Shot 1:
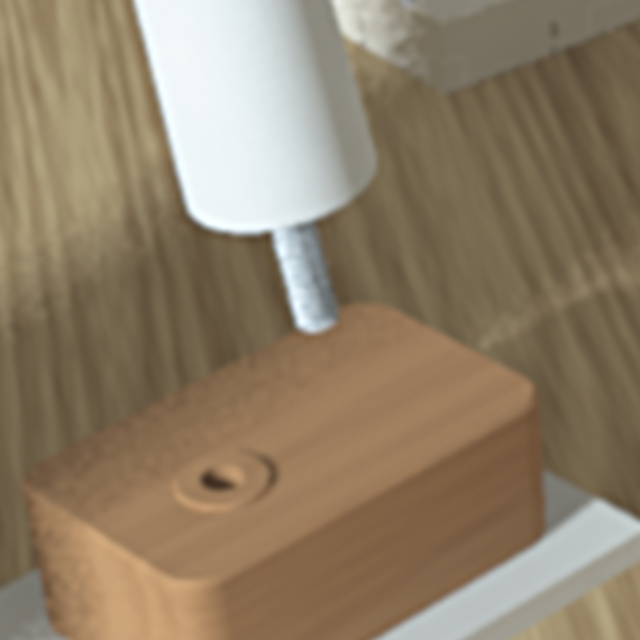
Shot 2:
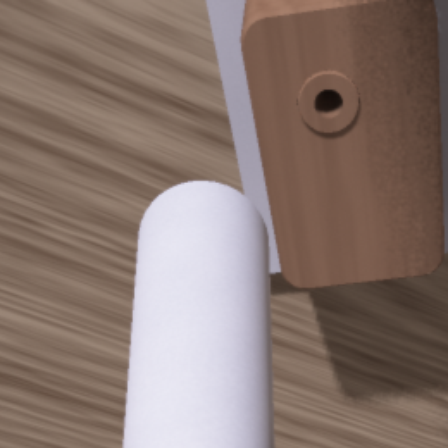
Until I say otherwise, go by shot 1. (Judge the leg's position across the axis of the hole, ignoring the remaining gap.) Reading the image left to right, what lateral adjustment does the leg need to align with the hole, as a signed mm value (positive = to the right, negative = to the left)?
-17 mm
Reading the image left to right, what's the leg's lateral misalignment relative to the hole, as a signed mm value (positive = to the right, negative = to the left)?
+17 mm
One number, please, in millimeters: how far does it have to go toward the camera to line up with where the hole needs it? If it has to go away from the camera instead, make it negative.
-22 mm
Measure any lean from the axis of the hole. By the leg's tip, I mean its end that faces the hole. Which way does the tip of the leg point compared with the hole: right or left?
Right
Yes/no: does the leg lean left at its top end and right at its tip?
yes
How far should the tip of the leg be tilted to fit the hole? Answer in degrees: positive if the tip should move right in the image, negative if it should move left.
-7°
